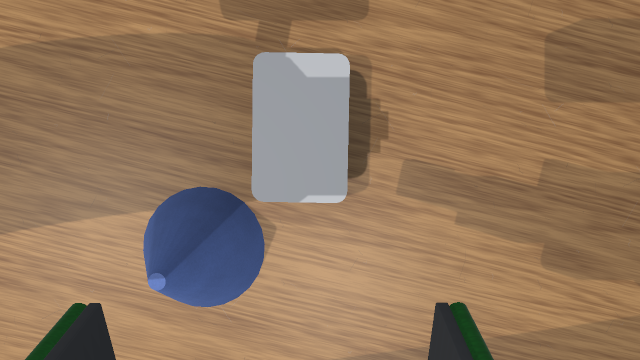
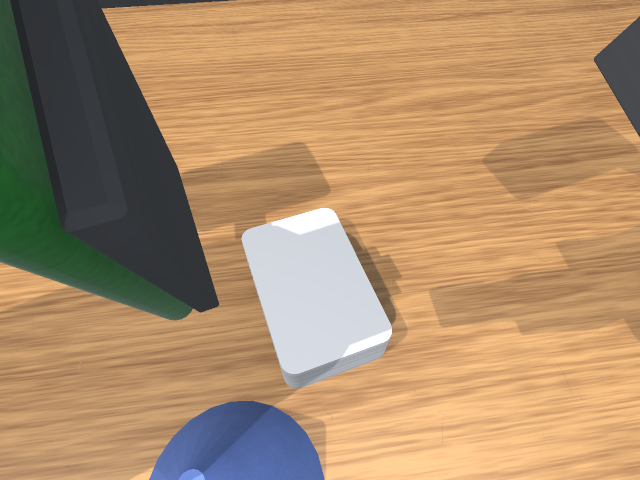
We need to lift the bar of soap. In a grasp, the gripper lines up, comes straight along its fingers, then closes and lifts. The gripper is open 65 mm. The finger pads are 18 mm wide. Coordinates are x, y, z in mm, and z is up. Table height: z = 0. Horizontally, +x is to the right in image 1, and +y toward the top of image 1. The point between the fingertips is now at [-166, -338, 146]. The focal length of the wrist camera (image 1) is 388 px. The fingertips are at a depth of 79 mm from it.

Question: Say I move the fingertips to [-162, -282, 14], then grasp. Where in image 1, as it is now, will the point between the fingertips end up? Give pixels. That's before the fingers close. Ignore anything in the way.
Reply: [308, 125]

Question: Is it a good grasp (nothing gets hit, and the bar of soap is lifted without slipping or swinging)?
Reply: Yes
